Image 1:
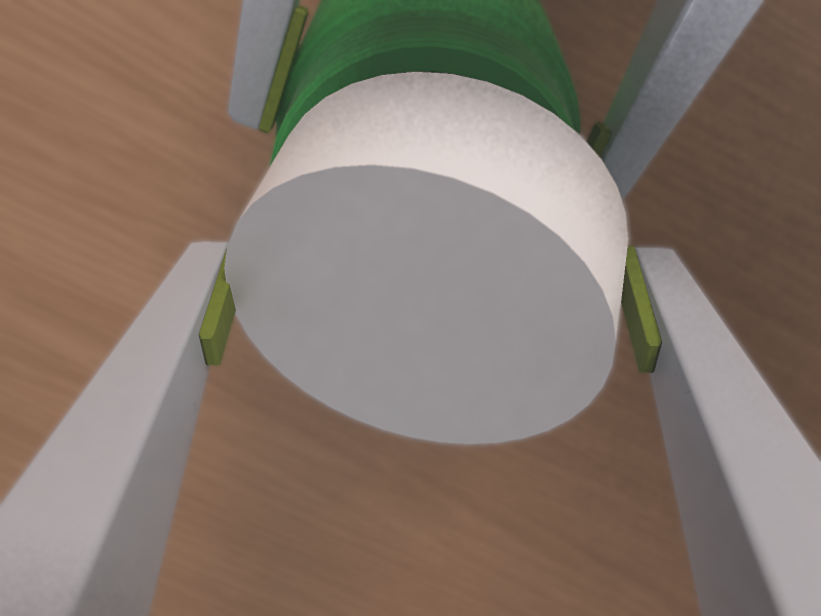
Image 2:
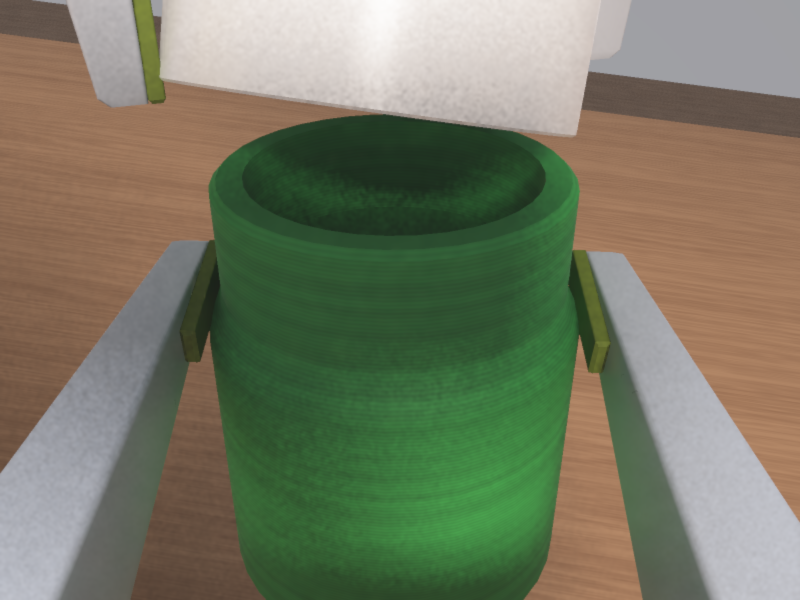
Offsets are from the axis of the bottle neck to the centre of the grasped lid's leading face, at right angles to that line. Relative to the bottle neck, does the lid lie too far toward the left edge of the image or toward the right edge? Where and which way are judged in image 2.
It lies too far toward the left edge.
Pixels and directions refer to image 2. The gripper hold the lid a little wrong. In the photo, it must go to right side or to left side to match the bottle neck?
Right side
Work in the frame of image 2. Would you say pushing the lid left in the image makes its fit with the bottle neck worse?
Yes
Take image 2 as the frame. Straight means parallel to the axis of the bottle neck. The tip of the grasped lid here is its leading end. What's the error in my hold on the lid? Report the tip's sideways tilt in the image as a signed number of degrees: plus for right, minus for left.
-8°
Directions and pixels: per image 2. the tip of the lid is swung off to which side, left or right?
left
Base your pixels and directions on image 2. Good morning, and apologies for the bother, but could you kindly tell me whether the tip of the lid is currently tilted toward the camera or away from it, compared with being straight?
Toward
